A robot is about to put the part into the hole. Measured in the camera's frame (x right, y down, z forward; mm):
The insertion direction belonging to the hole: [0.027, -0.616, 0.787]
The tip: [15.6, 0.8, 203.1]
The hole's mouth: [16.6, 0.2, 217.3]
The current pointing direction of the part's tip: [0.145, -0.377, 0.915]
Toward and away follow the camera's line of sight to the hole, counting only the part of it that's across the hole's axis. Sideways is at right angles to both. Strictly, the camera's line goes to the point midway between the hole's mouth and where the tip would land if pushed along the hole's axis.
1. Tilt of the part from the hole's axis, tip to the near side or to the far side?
Far side

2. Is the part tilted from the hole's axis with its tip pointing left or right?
Right

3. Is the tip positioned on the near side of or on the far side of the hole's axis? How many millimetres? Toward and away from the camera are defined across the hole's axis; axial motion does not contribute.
8 mm to the near side
